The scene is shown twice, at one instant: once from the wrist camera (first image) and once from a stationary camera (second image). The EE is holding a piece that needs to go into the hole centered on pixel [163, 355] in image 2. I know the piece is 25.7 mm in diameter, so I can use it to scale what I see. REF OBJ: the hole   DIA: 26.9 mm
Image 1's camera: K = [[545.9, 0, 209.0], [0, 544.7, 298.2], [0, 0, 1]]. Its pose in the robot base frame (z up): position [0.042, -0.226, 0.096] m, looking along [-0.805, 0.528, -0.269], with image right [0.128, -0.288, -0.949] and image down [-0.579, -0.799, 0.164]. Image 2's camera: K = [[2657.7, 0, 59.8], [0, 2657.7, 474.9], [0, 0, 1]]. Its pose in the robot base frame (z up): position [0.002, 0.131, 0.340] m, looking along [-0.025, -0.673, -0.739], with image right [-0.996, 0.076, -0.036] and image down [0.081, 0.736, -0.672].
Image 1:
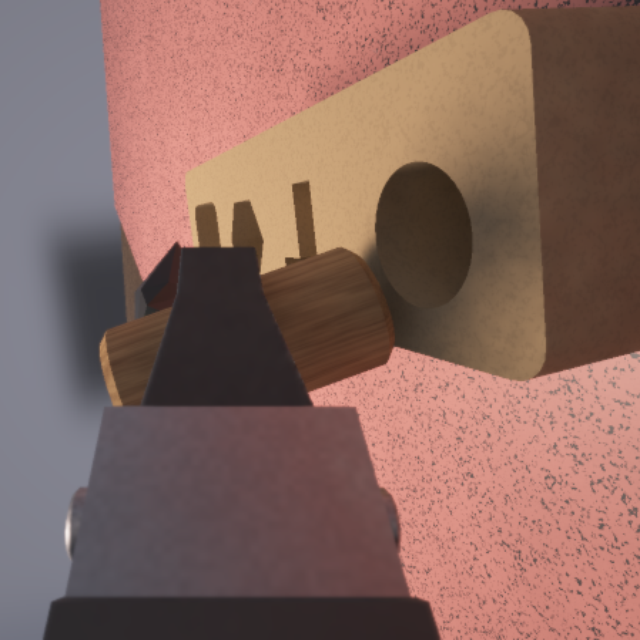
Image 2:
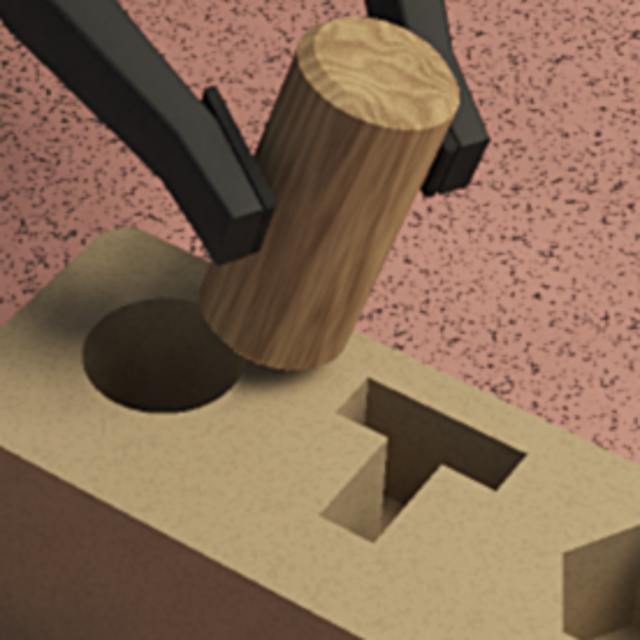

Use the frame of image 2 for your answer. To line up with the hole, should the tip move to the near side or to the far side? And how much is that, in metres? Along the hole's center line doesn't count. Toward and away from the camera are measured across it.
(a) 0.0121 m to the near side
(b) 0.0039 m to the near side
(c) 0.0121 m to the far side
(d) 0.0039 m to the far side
b

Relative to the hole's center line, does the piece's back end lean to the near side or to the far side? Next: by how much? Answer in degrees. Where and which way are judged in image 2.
2.9° to the far side

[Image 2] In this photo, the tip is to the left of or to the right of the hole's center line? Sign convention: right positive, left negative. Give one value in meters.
0.0173

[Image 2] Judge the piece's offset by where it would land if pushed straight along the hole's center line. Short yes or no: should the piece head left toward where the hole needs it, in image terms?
Yes

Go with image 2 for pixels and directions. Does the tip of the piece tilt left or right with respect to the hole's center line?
left

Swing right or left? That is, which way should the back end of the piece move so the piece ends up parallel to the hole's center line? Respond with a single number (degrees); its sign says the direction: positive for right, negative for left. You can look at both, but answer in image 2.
-16.8

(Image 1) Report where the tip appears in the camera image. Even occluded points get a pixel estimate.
(368, 302)

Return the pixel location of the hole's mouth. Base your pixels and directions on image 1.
(417, 236)

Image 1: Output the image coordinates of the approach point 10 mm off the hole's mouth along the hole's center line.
(370, 243)

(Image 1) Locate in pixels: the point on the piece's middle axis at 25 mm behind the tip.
(254, 343)

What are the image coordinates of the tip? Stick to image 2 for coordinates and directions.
(270, 322)

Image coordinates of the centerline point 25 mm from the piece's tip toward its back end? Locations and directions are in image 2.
(320, 208)

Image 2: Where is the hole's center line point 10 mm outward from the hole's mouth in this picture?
(163, 311)

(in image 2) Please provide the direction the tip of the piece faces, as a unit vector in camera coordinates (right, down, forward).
[-0.26, 0.68, 0.69]

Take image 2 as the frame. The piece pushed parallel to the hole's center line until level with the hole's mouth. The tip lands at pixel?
(269, 339)

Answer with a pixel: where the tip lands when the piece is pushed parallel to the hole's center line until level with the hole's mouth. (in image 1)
(384, 299)
